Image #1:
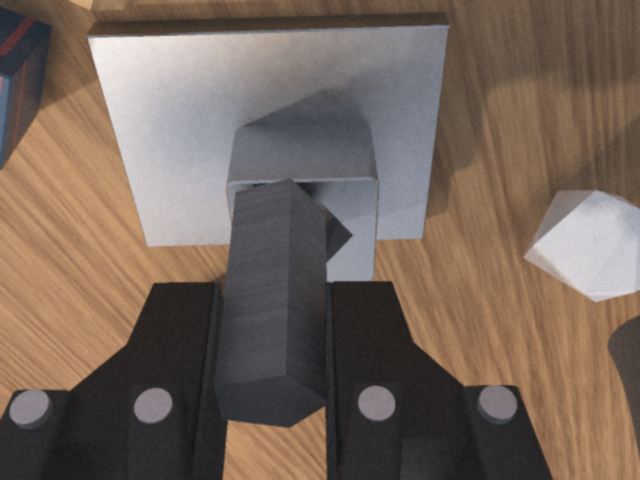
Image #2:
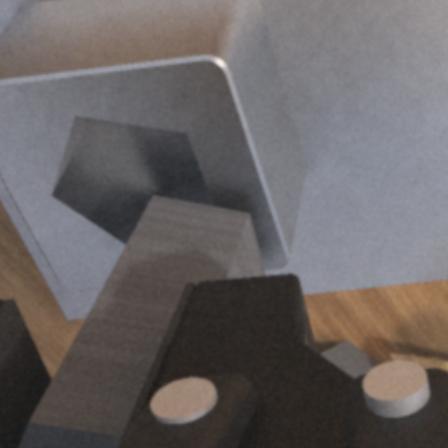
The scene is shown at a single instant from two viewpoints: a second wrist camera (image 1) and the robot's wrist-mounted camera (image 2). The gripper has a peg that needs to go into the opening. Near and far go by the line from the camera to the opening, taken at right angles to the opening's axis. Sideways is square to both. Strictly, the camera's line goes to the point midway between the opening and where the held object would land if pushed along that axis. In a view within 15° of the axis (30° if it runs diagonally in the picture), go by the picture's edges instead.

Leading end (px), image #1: (277, 211)
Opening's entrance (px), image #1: (304, 236)
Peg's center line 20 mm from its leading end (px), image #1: (273, 298)
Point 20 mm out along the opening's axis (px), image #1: (305, 311)
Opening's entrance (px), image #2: (135, 185)
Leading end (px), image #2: (198, 259)
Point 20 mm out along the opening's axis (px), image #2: (87, 301)
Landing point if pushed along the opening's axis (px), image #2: (203, 244)
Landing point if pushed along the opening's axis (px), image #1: (277, 202)
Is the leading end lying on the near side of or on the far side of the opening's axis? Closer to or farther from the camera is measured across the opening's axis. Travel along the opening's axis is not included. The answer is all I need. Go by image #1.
Near side
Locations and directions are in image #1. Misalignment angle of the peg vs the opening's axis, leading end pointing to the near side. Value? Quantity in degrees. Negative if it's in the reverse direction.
7
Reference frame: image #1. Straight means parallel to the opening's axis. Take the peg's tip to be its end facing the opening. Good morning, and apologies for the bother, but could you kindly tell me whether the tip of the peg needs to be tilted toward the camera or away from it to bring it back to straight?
Away
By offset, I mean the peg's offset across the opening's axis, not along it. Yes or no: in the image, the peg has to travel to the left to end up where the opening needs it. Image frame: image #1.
No
